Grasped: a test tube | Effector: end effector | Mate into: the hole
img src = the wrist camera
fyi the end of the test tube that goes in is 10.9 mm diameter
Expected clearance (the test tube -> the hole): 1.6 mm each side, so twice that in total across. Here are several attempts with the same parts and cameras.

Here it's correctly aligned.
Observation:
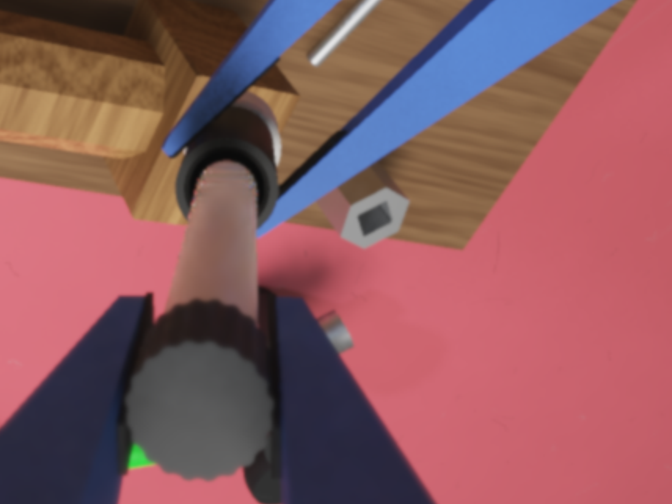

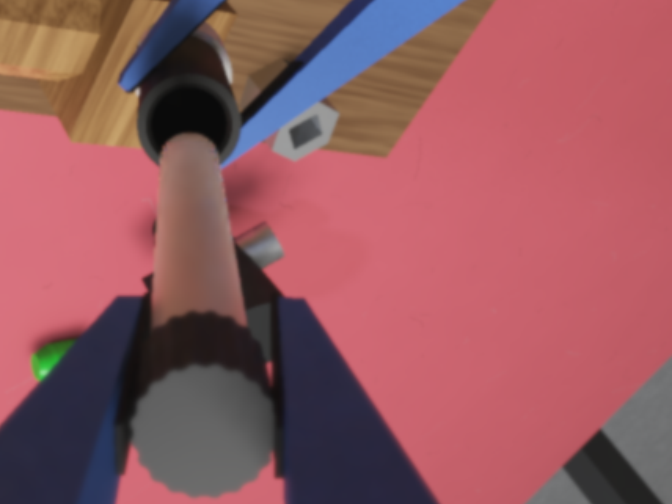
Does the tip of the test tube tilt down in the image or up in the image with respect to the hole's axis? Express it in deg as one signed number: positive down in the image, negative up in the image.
1
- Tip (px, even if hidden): (189, 160)
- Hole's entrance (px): (189, 125)

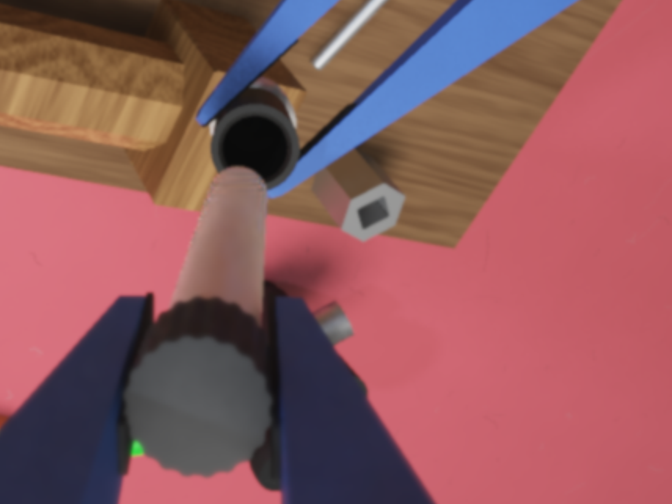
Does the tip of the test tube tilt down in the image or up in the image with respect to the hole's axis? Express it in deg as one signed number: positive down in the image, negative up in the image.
-1
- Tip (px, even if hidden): (237, 195)
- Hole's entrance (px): (254, 148)

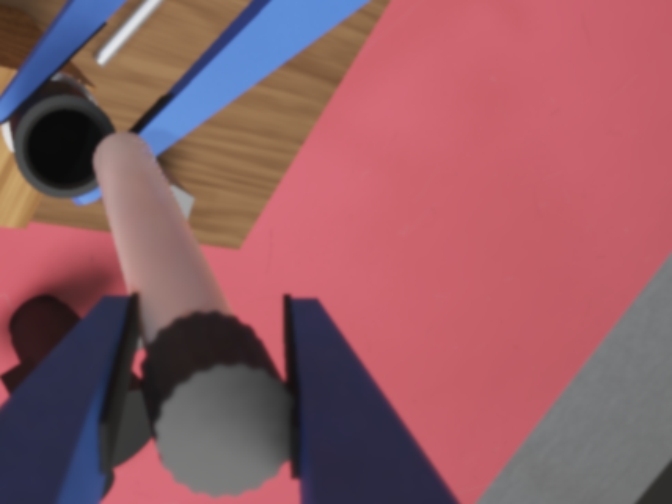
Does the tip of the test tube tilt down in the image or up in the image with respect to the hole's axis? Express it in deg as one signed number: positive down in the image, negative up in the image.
-7
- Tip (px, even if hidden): (123, 159)
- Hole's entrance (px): (66, 147)

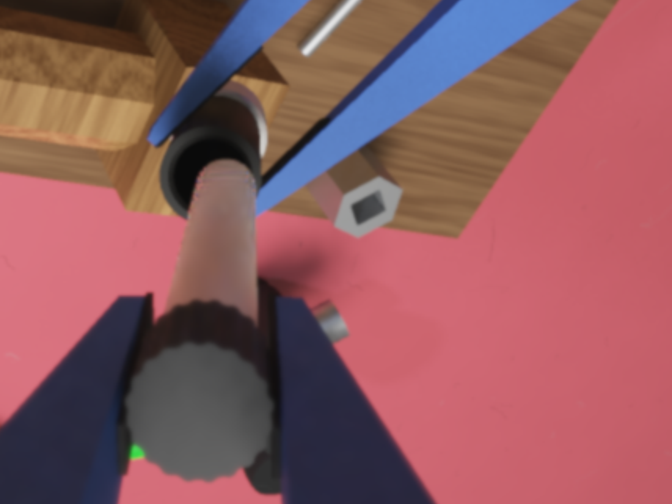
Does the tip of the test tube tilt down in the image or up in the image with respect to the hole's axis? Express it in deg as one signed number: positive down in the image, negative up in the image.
0
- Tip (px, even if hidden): (226, 187)
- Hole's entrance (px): (210, 176)

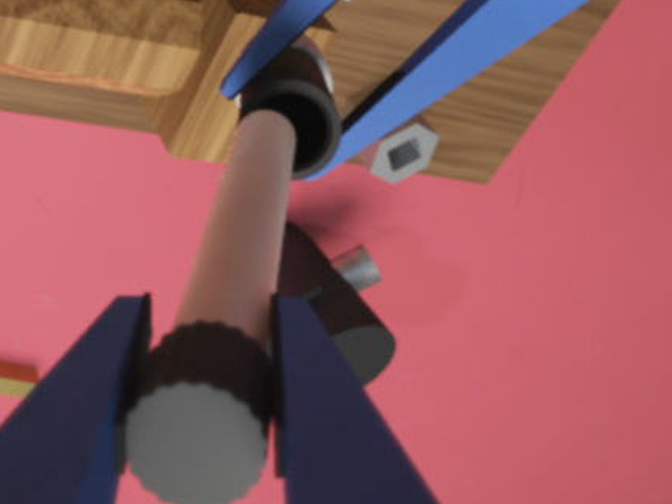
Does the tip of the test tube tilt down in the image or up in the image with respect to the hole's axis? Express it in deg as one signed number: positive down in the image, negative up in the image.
-4
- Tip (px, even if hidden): (265, 137)
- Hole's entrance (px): (289, 131)

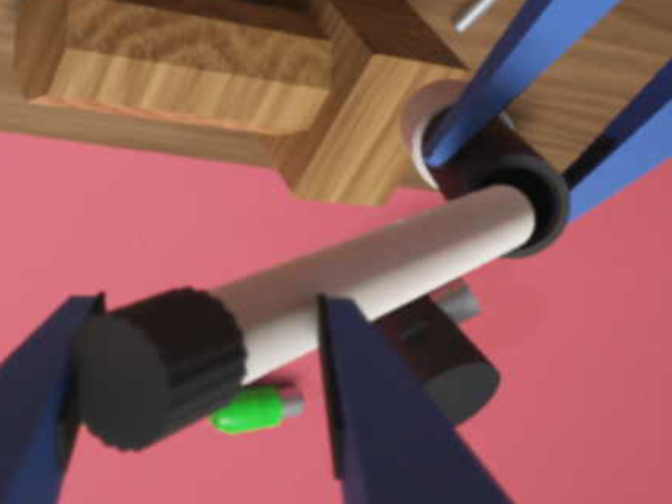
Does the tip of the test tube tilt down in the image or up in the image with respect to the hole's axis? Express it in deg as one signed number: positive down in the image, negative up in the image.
4
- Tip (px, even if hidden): (504, 216)
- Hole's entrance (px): (514, 207)

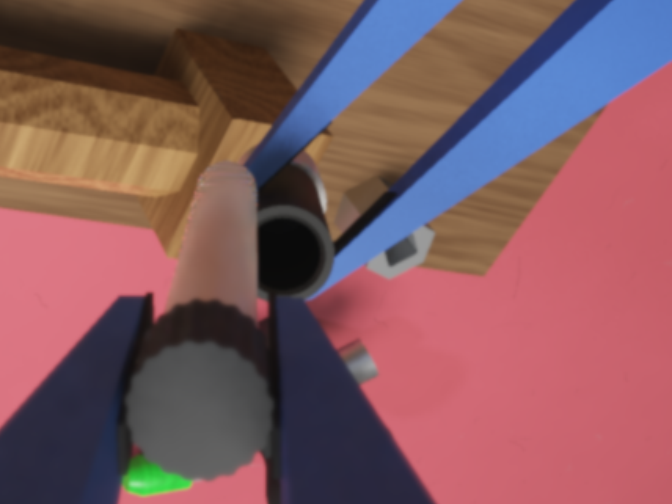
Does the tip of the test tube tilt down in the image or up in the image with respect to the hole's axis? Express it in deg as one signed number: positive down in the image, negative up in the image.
0
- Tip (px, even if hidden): (226, 189)
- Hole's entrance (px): (283, 255)
